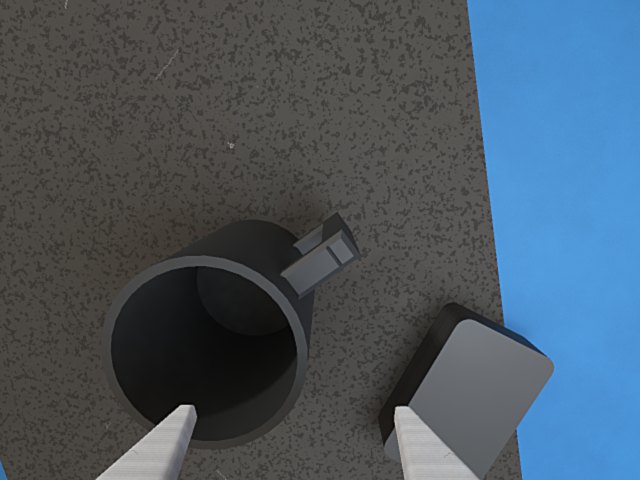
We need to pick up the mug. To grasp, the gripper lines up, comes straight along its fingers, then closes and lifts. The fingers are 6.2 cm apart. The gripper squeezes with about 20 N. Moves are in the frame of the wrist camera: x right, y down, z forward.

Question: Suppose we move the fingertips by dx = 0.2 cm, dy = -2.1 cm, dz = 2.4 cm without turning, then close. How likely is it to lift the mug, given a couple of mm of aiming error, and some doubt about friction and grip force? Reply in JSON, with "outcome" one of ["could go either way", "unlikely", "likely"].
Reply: {"outcome": "likely"}

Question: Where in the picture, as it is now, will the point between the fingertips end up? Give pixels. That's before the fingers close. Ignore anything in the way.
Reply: (303, 328)
